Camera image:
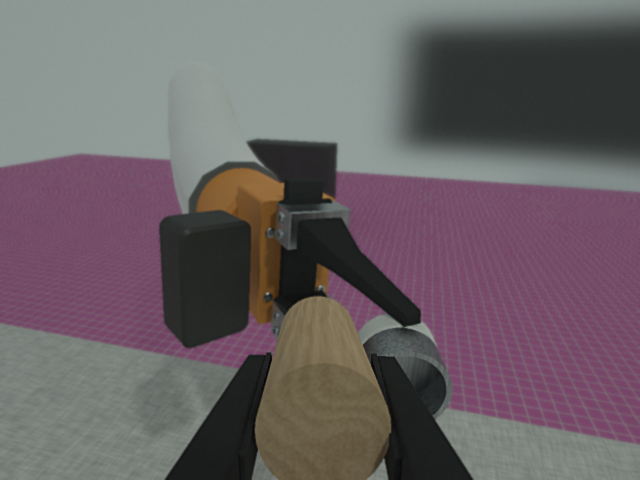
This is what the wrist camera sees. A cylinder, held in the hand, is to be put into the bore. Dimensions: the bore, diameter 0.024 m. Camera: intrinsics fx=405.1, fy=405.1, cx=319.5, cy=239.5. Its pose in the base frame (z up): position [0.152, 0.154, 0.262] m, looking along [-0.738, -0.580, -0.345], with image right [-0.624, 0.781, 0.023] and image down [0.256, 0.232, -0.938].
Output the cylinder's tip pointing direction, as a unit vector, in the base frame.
[-0.74, -0.61, -0.29]

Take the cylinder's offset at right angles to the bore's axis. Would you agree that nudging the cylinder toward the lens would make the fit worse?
Yes

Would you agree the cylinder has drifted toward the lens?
Yes

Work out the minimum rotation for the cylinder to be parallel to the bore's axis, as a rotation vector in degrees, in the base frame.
[-9, 12, -3]

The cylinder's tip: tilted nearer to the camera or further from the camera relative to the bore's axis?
Further

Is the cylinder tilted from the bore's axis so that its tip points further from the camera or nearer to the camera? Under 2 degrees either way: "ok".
Further

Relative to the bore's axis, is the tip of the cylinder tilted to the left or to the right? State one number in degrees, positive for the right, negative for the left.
-5

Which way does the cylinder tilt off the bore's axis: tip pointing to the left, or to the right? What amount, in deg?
Left, 5 degrees

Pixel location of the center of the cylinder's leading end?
(317, 333)

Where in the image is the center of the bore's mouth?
(404, 391)

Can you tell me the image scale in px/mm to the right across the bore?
3.5

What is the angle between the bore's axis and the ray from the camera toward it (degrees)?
40 degrees

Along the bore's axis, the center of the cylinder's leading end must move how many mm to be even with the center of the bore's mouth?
9 mm

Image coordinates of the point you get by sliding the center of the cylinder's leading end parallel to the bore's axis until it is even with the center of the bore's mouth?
(319, 316)

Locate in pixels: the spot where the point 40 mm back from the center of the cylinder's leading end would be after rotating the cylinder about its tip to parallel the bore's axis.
(307, 467)

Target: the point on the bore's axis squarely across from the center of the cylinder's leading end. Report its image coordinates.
(409, 413)

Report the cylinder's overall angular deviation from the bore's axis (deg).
16 degrees
